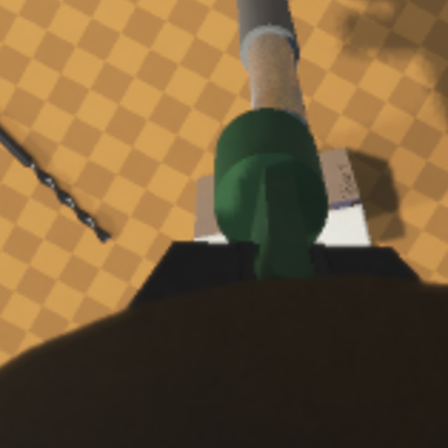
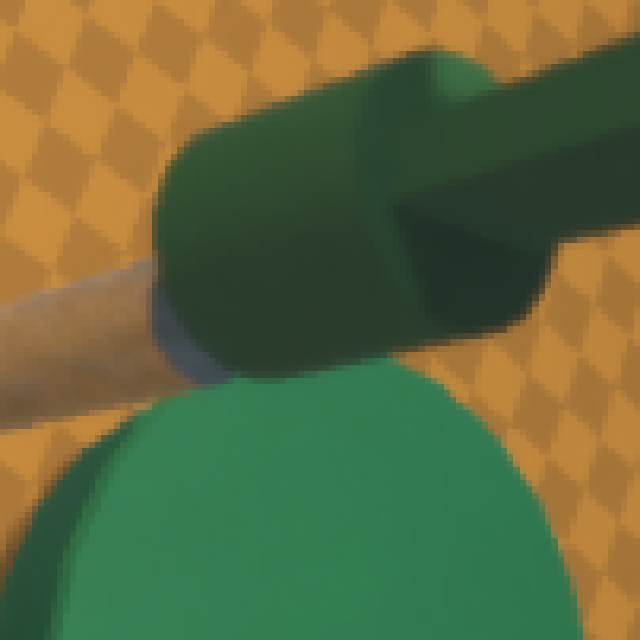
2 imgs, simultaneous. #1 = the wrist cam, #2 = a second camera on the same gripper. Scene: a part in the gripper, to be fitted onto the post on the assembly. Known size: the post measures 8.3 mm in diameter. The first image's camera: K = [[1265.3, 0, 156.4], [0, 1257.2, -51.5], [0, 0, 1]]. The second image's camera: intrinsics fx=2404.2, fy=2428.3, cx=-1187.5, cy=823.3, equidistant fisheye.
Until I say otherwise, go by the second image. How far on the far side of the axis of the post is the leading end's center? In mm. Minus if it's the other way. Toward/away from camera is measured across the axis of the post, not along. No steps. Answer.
-0.2
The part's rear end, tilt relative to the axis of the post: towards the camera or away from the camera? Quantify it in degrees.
towards, 0.4°
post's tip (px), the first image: [282, 135]
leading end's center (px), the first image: [266, 156]
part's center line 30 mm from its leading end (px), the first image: [274, 241]
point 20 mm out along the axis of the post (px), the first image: [289, 183]
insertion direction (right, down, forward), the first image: [0.05, -0.17, 0.98]
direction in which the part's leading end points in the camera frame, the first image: [0.05, -0.18, 0.98]
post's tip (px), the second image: [203, 316]
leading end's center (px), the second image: [250, 253]
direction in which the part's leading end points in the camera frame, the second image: [-0.05, -0.03, 1.00]
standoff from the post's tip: 6.5 mm
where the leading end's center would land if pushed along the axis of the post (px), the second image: [187, 271]
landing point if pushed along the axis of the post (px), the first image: [264, 141]
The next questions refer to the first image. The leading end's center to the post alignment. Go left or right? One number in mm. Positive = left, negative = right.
-2.7
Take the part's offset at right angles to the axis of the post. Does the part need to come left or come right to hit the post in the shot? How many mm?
Right, 2.7 mm
